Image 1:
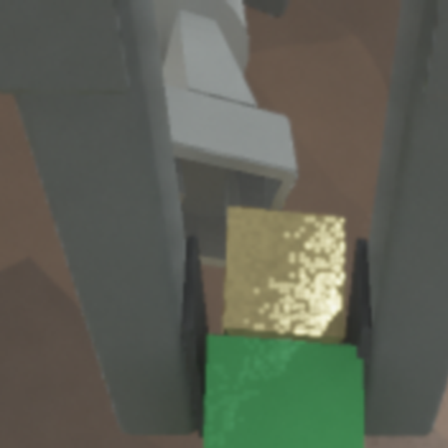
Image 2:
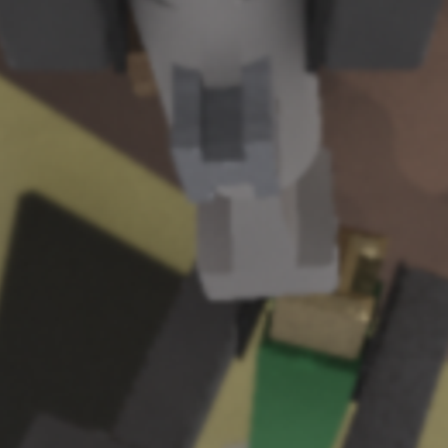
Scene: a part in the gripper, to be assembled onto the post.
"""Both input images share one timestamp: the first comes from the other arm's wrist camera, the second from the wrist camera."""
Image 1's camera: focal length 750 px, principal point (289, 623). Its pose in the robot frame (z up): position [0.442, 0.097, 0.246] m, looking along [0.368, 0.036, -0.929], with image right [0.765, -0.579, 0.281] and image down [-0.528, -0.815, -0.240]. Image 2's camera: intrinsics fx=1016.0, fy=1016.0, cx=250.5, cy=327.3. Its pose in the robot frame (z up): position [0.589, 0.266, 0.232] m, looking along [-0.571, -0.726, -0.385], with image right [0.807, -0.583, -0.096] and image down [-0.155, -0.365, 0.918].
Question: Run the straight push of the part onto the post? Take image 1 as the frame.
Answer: No. Tilt the part's tail end 9 degrees to the right, pivoting on its leading end. Turn it 16 degrees clockwise, as seen from its tail end. Shift the part 10.4 mm to the right and 0.7 mm further from the camera. Then slide it straight on.

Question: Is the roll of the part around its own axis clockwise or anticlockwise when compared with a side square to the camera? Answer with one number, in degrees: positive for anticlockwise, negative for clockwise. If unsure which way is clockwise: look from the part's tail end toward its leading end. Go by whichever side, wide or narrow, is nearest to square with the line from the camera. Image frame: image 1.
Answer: +23
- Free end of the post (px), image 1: (280, 241)
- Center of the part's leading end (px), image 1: (207, 214)
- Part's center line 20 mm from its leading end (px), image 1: (191, 98)
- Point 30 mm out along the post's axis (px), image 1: (283, 71)
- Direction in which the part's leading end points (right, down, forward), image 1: [0.14, 0.97, -0.22]
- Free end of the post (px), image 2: (334, 261)
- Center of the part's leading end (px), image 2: (270, 238)
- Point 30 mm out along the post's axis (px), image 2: (357, 163)
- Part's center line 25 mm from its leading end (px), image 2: (251, 148)
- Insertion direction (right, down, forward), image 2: [-0.03, 0.36, 0.93]
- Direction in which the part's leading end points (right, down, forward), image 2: [0.12, 0.40, 0.91]
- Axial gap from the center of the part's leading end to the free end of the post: 3.1 mm
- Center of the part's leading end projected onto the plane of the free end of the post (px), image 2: (270, 247)
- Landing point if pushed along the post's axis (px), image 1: (206, 232)
